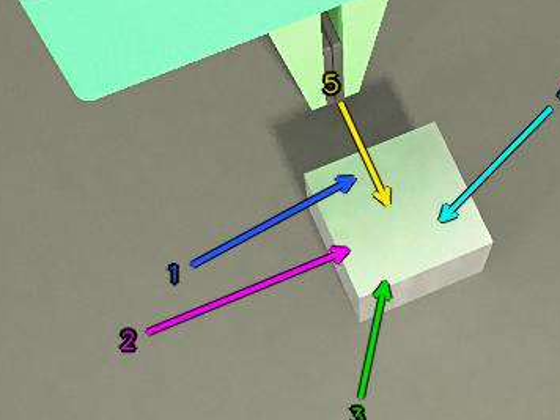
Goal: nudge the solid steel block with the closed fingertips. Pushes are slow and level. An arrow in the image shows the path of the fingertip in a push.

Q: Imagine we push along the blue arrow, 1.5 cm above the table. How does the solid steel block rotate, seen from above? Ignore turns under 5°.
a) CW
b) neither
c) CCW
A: a

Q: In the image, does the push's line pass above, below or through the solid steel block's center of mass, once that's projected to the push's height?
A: Above it

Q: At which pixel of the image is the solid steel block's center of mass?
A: [396, 224]

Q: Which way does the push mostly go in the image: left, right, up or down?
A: right

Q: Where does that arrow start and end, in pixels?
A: From [193, 264] to [352, 178]
